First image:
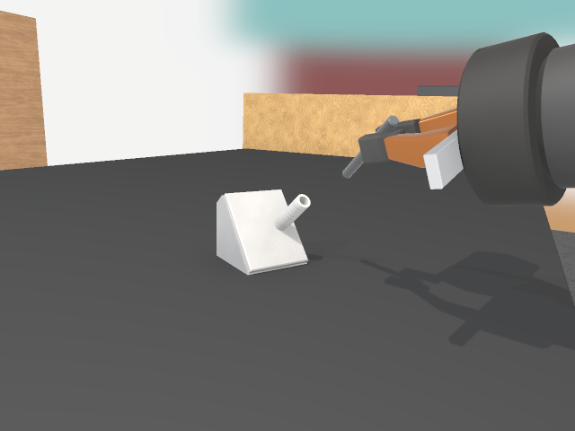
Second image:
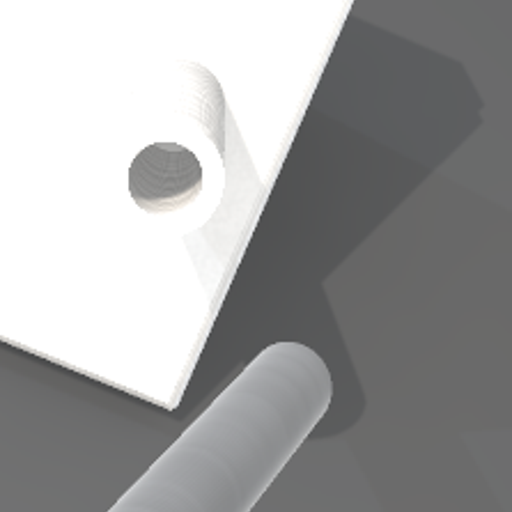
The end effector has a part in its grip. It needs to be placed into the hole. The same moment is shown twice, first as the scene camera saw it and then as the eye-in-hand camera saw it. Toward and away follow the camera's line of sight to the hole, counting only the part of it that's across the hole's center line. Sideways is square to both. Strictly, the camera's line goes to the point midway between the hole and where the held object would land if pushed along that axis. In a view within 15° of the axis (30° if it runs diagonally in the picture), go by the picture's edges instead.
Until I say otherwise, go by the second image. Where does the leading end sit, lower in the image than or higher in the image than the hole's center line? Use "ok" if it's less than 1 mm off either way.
lower
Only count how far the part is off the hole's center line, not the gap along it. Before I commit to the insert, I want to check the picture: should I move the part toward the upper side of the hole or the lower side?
Move it toward the upper side in the picture.
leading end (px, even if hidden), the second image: [293, 381]
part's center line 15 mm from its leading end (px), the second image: [234, 450]
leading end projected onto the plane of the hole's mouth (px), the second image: [279, 247]
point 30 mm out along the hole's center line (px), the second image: [152, 260]
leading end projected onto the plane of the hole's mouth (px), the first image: [318, 201]
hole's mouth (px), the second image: [165, 179]
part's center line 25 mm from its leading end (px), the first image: [359, 159]
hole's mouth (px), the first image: [303, 200]
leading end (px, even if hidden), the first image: [346, 174]
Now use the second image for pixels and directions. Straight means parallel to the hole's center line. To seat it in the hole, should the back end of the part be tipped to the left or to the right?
right
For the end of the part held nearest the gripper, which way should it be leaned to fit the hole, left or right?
right
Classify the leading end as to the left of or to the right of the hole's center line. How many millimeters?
11.5 mm right
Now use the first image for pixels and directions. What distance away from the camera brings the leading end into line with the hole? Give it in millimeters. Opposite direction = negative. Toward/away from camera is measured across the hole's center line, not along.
-10.6
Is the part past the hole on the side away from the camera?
Yes
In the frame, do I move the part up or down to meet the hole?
up
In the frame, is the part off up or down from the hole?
down
